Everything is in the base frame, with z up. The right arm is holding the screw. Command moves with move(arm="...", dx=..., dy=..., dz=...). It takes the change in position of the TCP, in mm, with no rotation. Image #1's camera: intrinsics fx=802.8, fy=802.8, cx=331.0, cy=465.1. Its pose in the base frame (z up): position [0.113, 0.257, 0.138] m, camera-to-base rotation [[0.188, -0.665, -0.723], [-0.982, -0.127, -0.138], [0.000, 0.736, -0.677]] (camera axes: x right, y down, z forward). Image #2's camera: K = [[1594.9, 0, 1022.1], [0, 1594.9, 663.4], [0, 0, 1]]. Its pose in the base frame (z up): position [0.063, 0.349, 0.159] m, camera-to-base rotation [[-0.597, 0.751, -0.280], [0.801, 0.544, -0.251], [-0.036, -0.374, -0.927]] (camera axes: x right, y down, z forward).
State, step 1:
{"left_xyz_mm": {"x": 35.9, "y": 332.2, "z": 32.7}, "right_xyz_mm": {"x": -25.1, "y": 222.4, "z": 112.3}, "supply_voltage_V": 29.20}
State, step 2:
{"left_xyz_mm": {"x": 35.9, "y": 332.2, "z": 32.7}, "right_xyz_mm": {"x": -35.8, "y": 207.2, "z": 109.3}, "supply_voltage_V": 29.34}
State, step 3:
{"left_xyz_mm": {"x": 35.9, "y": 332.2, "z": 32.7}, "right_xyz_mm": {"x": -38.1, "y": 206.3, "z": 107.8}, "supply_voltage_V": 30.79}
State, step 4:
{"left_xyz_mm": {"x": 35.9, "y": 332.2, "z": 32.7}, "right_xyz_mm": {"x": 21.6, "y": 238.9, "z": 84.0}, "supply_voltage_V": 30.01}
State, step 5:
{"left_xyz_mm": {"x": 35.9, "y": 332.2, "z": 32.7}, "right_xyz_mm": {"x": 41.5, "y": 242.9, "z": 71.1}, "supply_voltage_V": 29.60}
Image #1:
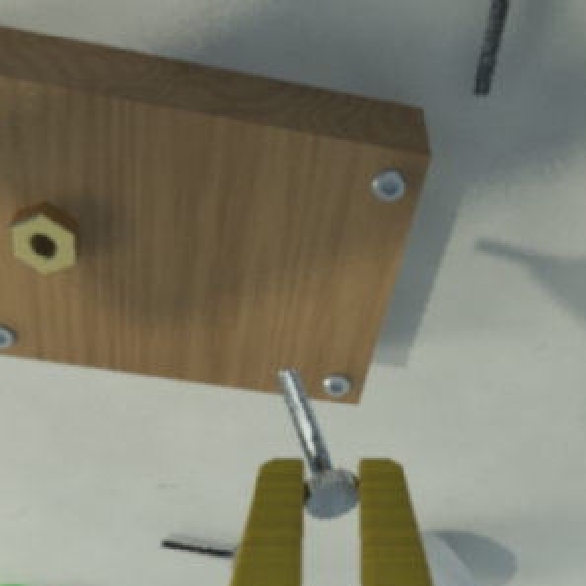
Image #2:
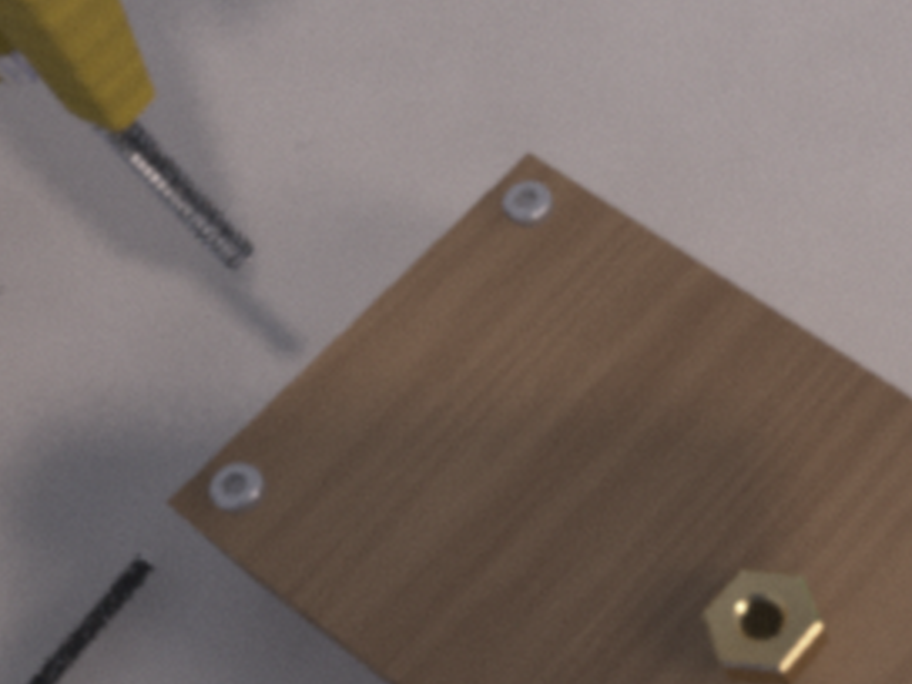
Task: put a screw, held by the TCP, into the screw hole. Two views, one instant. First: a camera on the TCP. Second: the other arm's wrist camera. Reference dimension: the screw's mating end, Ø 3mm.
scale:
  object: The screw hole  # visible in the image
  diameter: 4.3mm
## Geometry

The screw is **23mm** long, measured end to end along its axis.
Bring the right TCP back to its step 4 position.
move(arm="right", dx=-19.9, dy=-4.0, dz=12.9)
